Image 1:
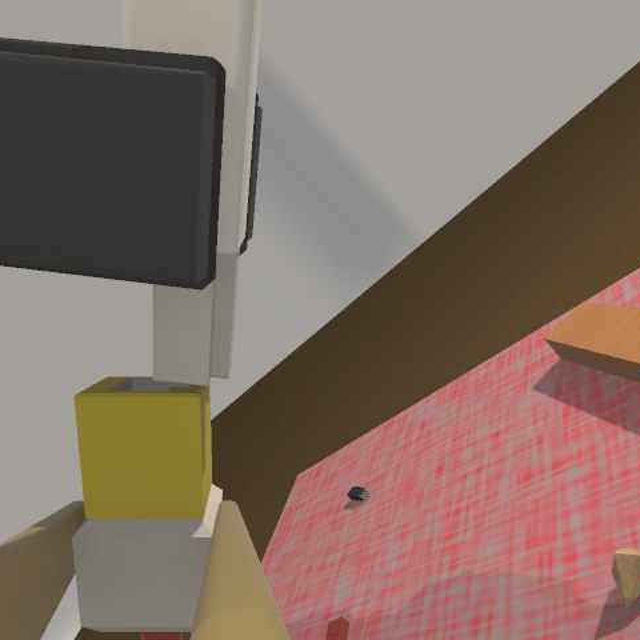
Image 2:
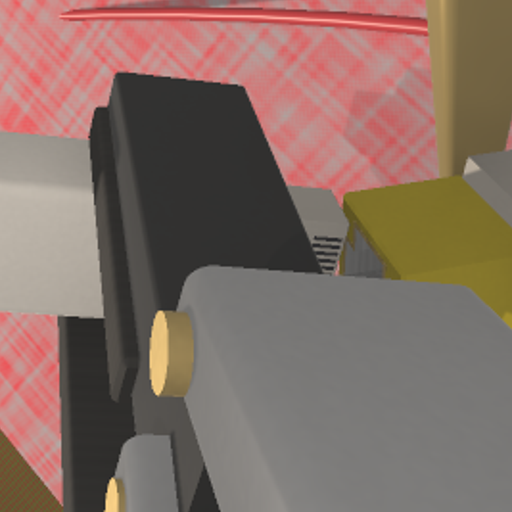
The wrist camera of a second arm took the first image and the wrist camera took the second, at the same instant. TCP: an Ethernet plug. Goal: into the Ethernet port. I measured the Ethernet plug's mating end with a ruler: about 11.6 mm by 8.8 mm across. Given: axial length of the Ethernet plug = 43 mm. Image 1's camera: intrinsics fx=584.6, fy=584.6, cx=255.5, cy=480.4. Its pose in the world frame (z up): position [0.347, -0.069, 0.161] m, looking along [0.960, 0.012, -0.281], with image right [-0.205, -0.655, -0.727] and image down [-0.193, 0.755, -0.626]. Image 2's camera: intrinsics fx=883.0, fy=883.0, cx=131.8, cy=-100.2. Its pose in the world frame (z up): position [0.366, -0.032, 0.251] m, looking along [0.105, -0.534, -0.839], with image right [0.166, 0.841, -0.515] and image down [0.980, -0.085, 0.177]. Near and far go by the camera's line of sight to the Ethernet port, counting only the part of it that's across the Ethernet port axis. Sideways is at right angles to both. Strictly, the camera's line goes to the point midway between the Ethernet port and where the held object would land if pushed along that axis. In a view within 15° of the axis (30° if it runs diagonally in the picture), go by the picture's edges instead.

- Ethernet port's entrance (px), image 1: (148, 384)
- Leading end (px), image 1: (187, 368)
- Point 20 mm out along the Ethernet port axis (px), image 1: (139, 219)
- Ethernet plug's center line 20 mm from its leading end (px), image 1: (192, 195)
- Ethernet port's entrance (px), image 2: (366, 288)
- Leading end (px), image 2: (329, 246)
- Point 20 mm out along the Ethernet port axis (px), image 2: (202, 317)
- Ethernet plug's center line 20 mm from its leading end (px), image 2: (170, 233)
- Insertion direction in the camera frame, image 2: [0.98, -0.08, 0.20]
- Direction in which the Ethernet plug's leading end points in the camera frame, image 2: [0.98, 0.14, 0.17]
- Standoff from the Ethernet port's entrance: 2 mm
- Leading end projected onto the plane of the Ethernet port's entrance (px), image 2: (346, 243)
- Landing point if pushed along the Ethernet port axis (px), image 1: (187, 386)

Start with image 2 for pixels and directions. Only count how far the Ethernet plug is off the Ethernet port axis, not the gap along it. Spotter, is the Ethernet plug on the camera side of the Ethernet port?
No

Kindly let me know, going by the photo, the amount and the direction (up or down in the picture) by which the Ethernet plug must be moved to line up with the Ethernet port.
Down, 5 mm

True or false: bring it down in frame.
True

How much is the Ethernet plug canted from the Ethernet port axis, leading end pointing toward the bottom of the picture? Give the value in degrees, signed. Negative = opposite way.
12

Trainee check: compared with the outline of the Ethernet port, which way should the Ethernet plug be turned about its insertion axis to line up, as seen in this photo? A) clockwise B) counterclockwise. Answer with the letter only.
B
